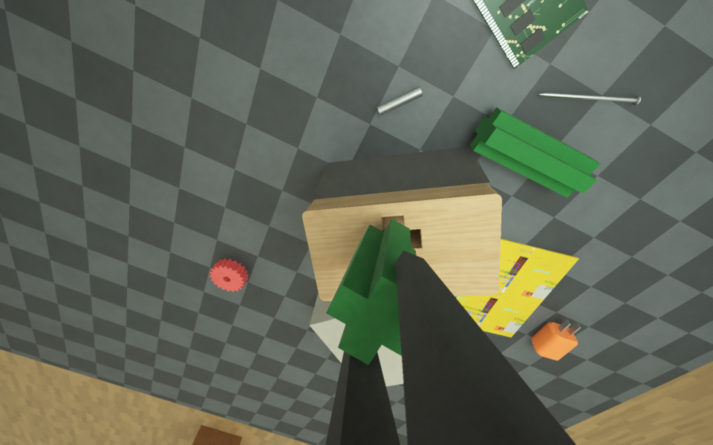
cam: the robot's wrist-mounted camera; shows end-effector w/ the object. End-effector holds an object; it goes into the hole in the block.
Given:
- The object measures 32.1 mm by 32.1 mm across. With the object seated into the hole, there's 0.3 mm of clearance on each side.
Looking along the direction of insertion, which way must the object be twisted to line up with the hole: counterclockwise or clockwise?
counterclockwise
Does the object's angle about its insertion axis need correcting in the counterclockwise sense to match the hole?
Yes.
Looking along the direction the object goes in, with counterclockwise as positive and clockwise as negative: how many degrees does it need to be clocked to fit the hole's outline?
35°
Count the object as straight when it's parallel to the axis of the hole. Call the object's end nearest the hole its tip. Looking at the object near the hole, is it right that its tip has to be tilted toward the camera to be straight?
Yes
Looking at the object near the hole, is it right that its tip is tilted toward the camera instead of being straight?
No
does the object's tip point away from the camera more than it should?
yes
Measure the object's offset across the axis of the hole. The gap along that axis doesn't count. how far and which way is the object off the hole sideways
4.3 mm left
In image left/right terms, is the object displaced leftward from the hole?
Yes
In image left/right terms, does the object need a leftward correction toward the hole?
No
